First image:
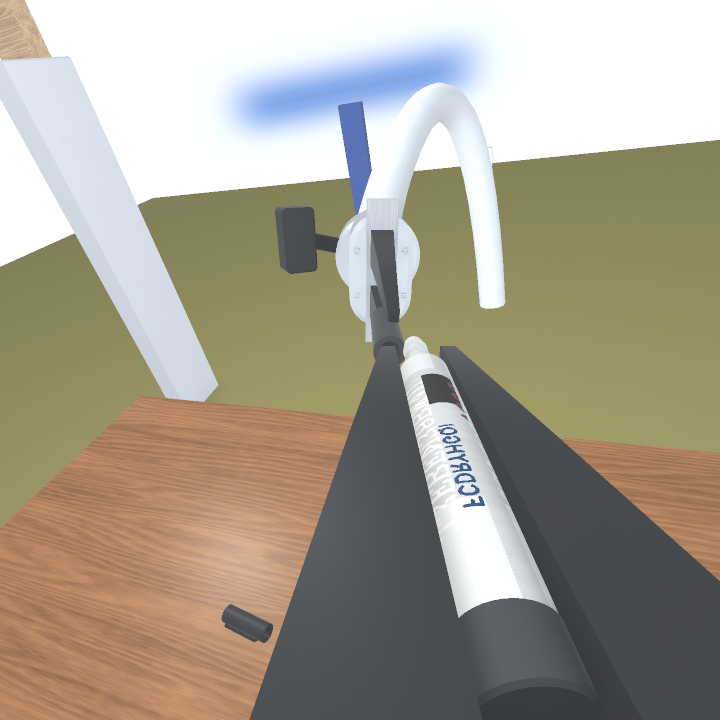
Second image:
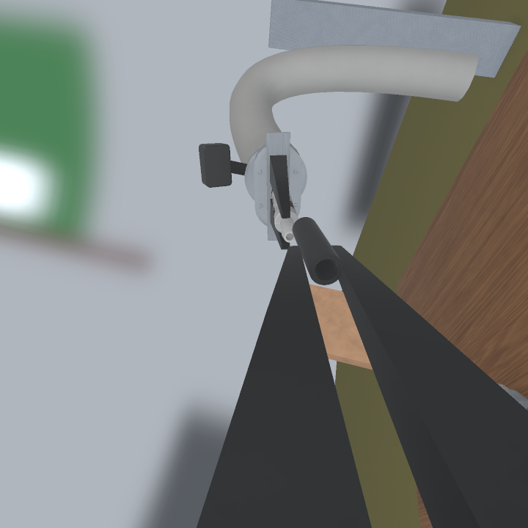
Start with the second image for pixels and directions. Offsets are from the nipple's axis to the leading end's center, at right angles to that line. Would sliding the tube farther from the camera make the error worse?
No
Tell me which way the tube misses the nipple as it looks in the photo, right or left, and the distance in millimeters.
Right, 9.5 millimeters
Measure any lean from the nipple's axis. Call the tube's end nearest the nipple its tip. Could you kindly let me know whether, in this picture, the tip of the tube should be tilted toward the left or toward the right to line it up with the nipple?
The tip should be tilted toward the right.
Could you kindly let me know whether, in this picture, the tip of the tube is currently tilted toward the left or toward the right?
The tip is tilted toward the left.
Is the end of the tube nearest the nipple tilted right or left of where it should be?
left
